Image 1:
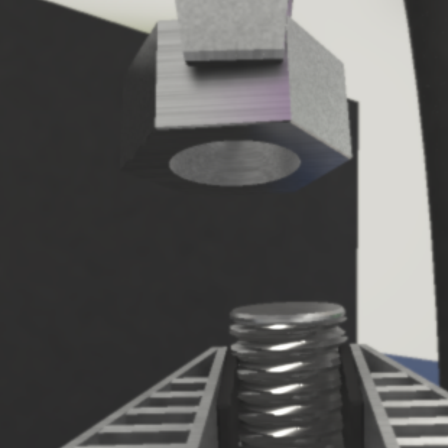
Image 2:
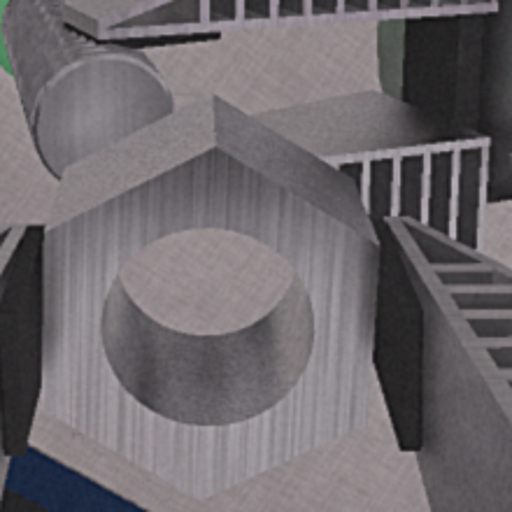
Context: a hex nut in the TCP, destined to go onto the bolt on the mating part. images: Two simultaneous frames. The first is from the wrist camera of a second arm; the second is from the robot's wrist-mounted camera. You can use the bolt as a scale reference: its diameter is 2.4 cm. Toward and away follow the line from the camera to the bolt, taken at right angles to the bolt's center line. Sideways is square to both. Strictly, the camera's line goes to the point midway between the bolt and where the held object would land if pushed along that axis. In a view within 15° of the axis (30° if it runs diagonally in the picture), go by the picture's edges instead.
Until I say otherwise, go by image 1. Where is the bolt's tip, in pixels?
(287, 308)
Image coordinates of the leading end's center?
(235, 165)
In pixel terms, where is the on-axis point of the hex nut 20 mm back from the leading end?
(233, 71)
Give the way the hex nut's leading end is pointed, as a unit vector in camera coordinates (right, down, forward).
[0.04, 0.94, -0.33]
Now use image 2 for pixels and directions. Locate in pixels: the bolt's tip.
(106, 126)
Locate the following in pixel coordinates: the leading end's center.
(205, 250)
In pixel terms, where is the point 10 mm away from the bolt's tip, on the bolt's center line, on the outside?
(117, 147)
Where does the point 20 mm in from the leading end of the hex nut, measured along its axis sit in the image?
(207, 327)
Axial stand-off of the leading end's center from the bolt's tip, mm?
28.2 mm
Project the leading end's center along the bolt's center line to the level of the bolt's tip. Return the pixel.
(161, 175)
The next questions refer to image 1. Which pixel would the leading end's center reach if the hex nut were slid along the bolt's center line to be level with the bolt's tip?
(240, 315)
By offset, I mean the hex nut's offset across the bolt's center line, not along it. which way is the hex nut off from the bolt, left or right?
left
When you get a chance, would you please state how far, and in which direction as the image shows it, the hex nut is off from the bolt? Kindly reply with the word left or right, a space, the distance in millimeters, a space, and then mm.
left 9.1 mm
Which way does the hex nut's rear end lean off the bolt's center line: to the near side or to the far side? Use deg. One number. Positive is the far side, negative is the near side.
14
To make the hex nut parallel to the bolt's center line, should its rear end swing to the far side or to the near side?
near side
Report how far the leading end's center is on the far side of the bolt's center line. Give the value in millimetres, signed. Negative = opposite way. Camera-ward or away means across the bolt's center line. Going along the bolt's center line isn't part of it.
-8.6
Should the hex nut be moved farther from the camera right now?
Yes
